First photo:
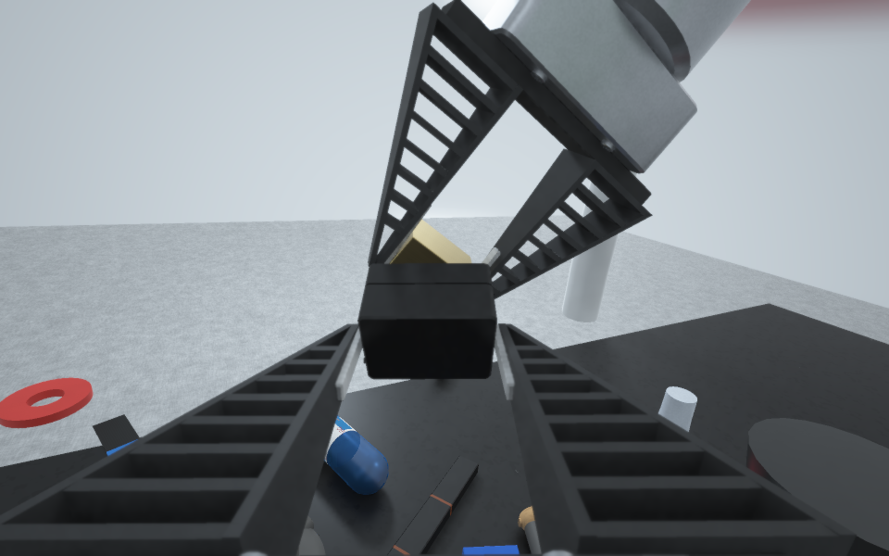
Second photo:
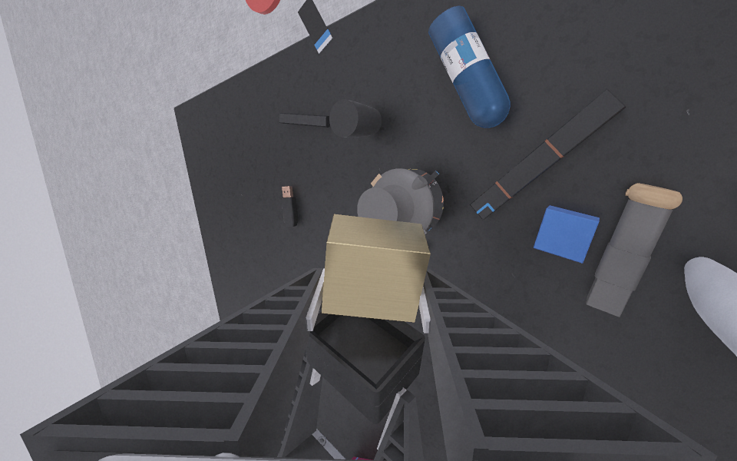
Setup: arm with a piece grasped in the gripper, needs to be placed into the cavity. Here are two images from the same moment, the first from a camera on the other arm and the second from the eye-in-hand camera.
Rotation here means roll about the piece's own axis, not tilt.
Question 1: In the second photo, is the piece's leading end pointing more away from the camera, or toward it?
Away
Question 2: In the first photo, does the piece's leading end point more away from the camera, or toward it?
Toward
